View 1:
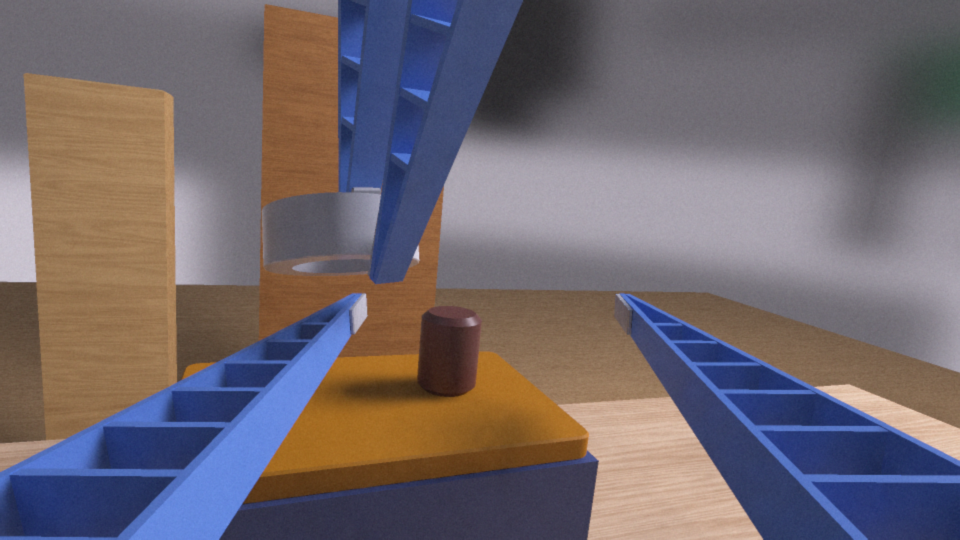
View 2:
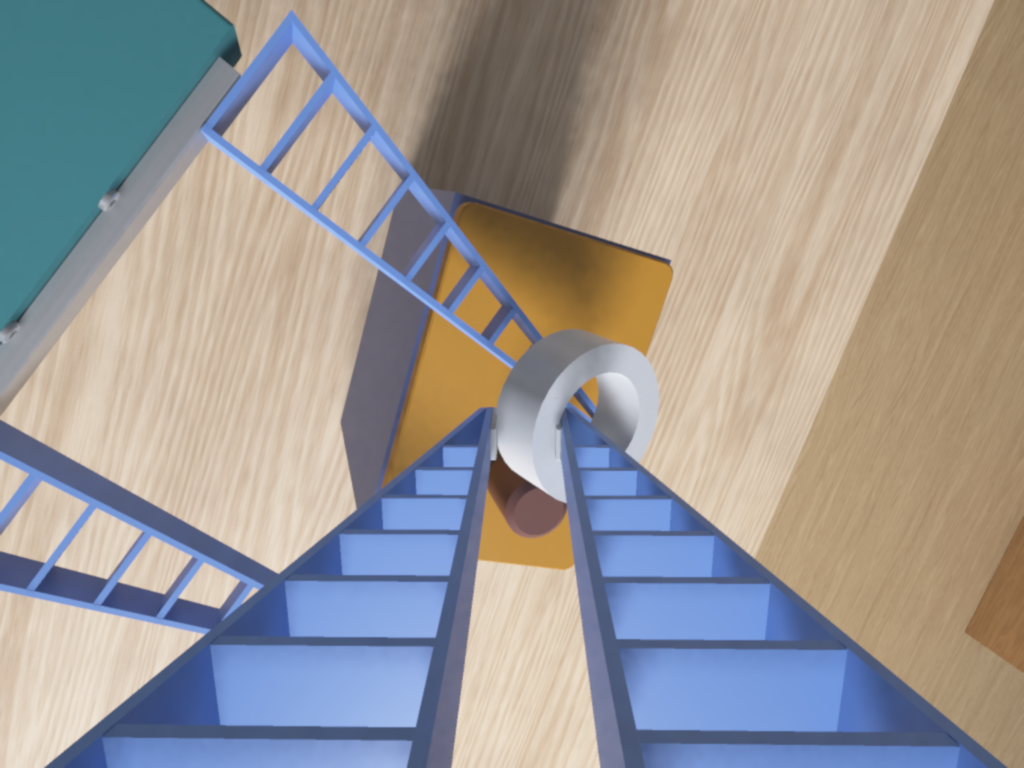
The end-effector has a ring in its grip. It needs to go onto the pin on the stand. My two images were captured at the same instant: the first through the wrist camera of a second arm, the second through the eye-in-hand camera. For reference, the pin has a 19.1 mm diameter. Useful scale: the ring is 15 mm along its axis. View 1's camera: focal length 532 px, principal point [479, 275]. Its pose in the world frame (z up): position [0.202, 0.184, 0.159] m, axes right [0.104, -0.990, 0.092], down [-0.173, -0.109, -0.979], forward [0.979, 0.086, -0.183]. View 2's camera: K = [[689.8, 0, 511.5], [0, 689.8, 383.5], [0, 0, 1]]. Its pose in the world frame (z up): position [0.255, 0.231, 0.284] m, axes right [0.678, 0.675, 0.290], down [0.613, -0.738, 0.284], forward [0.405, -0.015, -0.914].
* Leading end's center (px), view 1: [344, 266]
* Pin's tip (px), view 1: [452, 311]
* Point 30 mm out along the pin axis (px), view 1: [460, 216]
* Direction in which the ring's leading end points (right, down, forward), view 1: [0.07, 0.99, -0.10]
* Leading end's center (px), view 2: [559, 406]
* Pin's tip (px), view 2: [539, 511]
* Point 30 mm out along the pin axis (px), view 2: [578, 566]
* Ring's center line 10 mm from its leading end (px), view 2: [586, 419]
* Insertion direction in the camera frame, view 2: [-0.29, -0.28, 0.91]
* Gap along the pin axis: 15.9 mm
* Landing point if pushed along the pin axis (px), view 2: [538, 387]
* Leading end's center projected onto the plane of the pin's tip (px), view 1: [341, 324]
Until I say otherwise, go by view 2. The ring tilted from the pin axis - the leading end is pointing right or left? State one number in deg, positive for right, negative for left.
-18.8
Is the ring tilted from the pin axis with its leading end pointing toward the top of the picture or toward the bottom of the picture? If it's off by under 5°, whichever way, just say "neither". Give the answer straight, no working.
neither
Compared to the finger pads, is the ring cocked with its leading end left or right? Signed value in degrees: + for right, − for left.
-36.7
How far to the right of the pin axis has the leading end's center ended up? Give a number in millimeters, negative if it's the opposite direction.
-0.5
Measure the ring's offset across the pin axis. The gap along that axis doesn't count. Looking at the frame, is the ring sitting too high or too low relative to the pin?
Too high
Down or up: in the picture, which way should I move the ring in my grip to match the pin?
down
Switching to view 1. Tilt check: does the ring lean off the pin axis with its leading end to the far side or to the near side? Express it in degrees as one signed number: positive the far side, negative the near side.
-17.7
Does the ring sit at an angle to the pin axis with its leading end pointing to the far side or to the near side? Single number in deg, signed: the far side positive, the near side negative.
-17.7
